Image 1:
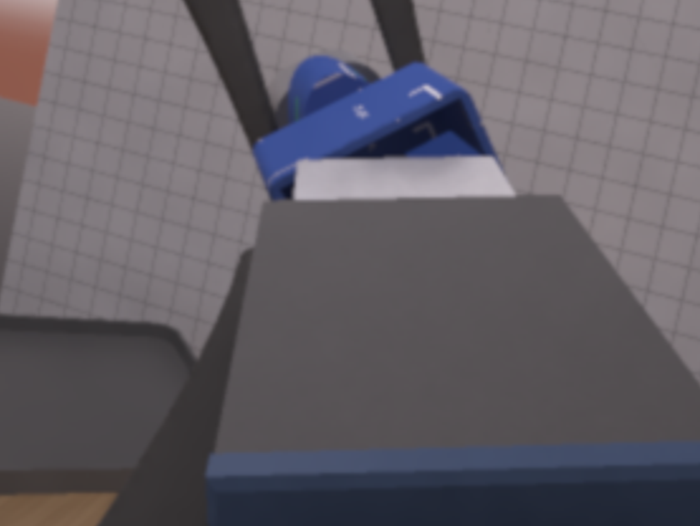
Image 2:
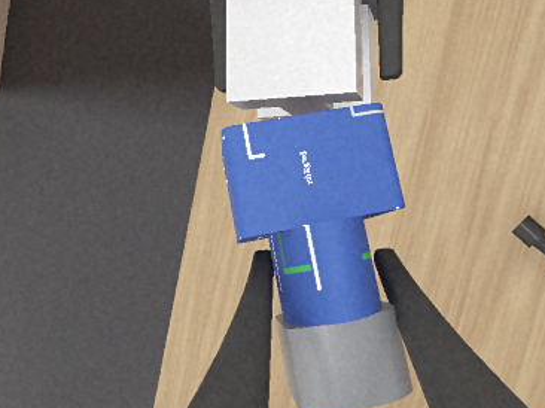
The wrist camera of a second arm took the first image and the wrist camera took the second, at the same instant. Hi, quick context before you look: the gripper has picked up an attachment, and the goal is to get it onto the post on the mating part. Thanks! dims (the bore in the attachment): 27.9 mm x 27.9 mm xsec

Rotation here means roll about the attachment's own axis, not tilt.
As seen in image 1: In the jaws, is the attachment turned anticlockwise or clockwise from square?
anticlockwise

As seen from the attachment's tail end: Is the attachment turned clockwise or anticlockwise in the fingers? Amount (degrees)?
clockwise, 6°

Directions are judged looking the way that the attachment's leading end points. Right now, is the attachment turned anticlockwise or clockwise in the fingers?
clockwise

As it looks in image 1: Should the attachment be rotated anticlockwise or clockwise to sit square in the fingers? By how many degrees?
clockwise, 6°
